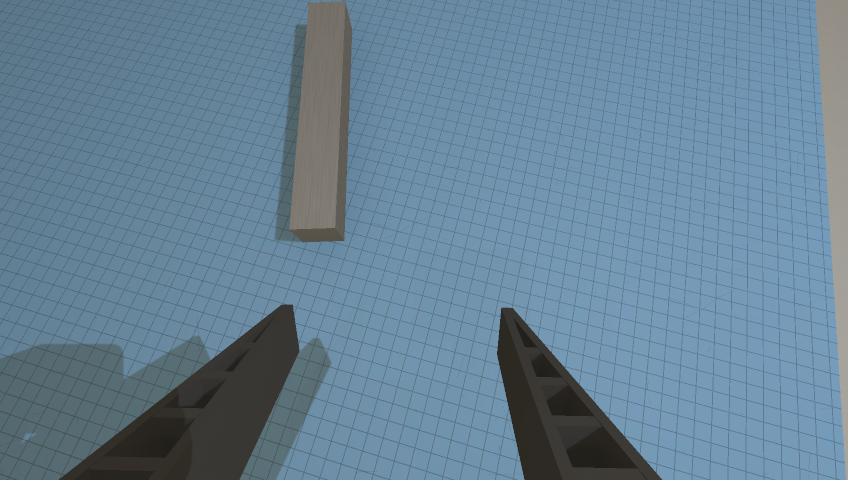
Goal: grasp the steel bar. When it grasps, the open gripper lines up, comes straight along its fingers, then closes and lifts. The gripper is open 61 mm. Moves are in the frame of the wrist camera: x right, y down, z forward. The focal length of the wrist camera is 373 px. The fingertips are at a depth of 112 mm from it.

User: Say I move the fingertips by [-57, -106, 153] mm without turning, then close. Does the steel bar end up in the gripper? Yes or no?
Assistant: Yes

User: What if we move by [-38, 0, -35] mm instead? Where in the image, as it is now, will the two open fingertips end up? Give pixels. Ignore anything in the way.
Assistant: [55, 367] and [345, 373]

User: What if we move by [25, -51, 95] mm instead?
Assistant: [399, 196] and [509, 197]
